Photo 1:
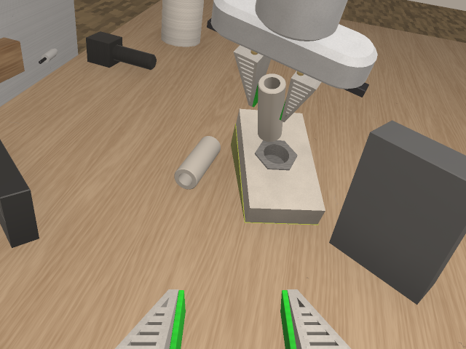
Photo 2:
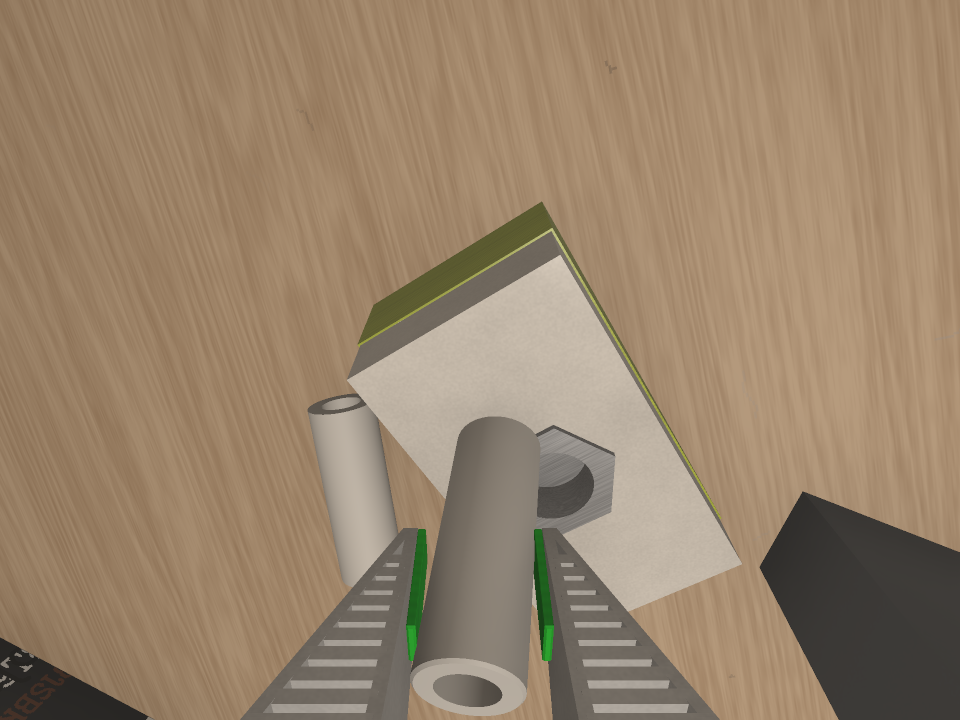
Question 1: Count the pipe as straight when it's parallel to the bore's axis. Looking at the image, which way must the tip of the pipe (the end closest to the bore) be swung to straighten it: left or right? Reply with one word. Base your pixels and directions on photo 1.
left

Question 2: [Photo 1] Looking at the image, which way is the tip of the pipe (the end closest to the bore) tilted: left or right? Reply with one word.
right

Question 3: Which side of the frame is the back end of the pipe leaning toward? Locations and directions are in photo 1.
Left

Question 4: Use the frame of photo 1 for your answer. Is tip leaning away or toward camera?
away

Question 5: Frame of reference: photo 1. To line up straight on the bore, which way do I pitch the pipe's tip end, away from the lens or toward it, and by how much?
Toward the lens, 10°

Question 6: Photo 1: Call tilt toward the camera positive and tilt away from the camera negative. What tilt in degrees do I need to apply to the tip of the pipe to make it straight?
+10°

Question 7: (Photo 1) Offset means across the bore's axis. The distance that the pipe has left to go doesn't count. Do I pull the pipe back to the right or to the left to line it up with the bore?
right

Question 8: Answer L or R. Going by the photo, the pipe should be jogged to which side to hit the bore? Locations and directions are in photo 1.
R

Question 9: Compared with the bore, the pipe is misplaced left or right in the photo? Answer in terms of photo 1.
Left

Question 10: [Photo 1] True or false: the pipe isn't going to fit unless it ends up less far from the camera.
True

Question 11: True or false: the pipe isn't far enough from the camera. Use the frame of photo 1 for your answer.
False

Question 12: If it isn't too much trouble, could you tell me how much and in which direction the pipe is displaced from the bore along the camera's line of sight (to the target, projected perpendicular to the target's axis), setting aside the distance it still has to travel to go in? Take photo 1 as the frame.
17.7 mm away from the camera
